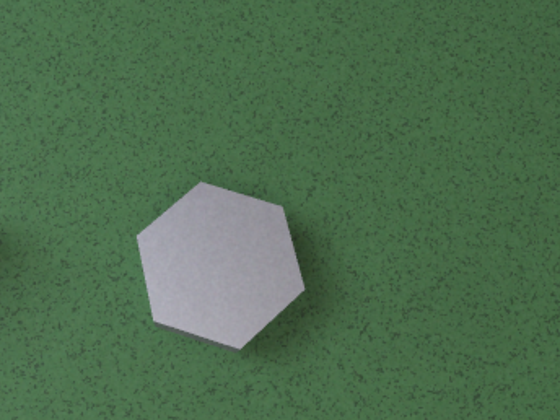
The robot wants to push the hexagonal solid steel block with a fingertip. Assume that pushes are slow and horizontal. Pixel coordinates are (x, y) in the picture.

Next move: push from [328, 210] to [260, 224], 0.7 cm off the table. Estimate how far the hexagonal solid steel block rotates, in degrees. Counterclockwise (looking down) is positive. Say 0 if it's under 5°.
10
